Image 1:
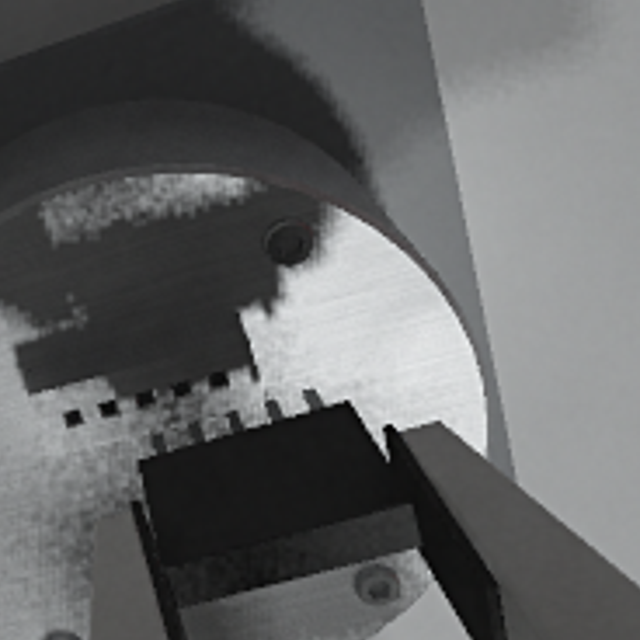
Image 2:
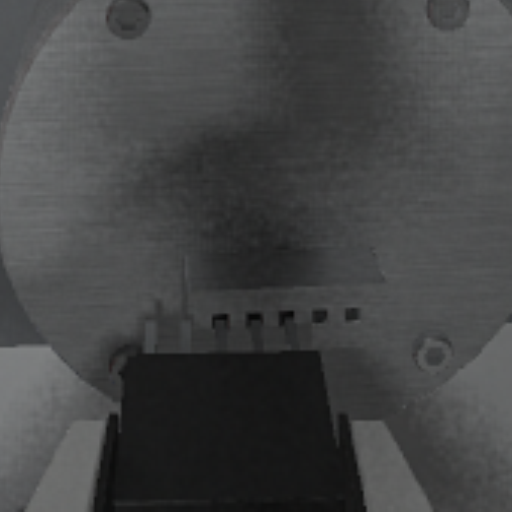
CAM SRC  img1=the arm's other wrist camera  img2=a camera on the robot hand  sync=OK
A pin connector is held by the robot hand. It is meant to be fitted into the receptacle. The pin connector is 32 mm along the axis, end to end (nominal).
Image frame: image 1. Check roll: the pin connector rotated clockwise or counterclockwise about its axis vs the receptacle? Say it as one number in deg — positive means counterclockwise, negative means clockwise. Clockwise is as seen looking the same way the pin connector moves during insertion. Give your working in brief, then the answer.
Across its leading end, its midline runs from [152, 439] to [315, 392]
Matched to the receptacle, that would run from [151, 438] to [315, 392]
So it's rolled about 1° counterclockwise
=> +1

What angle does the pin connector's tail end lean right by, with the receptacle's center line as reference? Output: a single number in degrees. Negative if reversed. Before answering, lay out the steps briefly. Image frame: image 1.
Leading end at [232, 416]
30 mm back along its center line: [287, 547]
If it were straight, that would be at [273, 551]
The difference has a component of 14.7 px right
At about 9.69 px/mm, that's 14.7 / 9.69 = 1.5 mm
Its tail end leans asin(1.5 / 30) = 3° that way, so its leading end points left
=> +3

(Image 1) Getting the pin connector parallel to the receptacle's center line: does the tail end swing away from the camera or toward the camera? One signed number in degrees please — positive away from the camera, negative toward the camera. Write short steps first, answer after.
Leading end at [232, 416]
30 mm back along its center line: [287, 547]
If it were straight, that would be at [273, 551]
The difference has a component of 1.2 px toward the camera
At about 7.74 px/mm, that's 1.2 / 7.74 = 0.2 mm
Its tail end leans asin(0.2 / 30) = 0° that way
=> 0
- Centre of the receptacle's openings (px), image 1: [144, 399]
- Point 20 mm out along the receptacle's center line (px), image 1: [156, 477]
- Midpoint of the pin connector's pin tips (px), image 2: [220, 325]
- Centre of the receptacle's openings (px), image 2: [287, 319]
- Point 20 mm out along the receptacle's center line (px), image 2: [310, 425]
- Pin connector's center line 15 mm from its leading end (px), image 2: [224, 406]
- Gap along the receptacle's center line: 4.7 mm
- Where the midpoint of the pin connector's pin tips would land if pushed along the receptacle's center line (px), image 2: [218, 303]
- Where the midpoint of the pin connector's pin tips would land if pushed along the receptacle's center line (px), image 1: [227, 399]

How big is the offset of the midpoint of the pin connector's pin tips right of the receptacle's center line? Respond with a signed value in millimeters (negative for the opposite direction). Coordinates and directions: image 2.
-9.9
